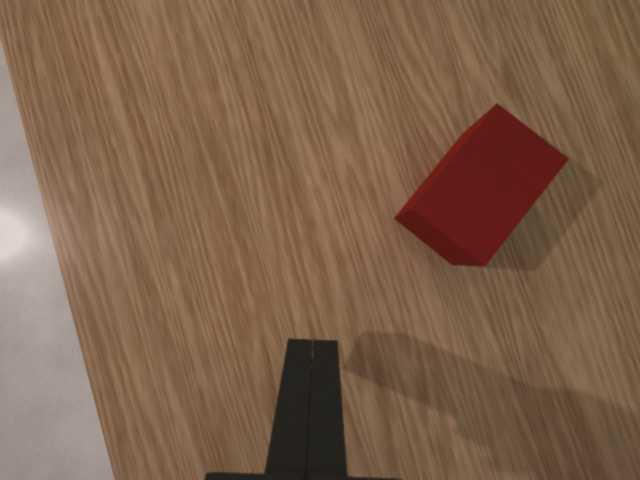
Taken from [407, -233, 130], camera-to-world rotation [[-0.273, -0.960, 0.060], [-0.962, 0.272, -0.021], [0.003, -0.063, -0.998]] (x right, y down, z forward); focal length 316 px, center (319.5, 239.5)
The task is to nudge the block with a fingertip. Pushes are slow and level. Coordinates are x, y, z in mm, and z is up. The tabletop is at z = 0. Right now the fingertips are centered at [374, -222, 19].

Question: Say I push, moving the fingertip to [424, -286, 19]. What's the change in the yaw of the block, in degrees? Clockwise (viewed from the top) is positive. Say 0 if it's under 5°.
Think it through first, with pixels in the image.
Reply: The push goes from [312, 359] to [447, 173].
In the image, it goes mostly up.
The center of mass is at [472, 191]. Projected to the push's height, it's at [480, 188].
The push's line passes left of the center of mass.
Pushing up, left of the center of mass, turns it clockwise.
Answer: 33

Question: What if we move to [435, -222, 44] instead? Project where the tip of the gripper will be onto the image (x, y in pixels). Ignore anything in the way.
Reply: [251, 171]
